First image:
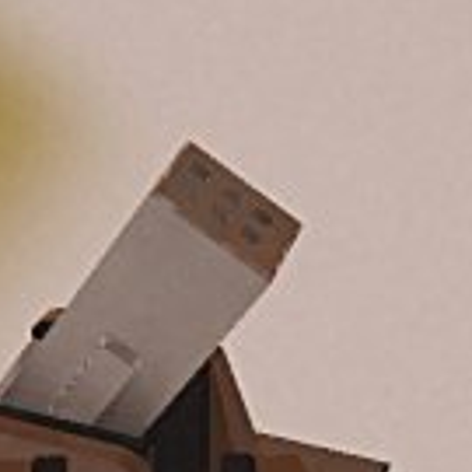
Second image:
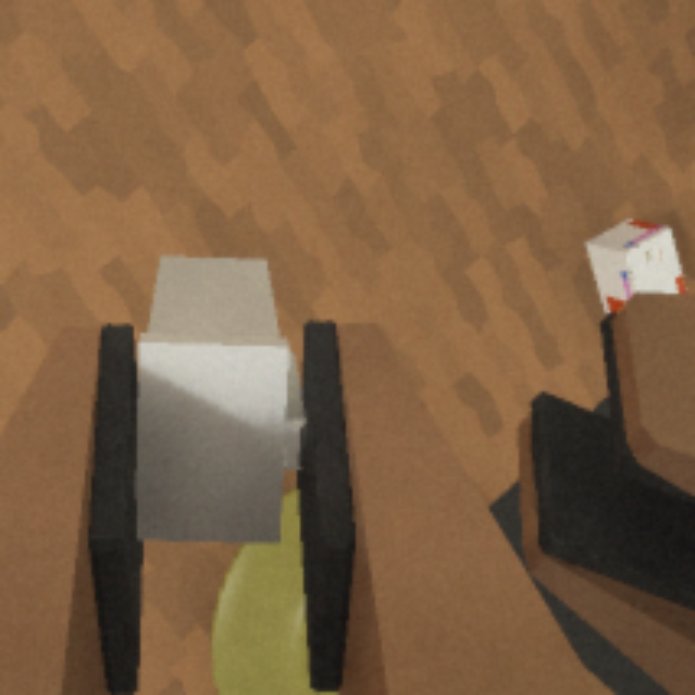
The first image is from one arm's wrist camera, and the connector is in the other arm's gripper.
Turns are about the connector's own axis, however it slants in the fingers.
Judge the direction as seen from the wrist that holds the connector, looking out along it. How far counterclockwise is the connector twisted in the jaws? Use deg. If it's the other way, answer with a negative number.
-3
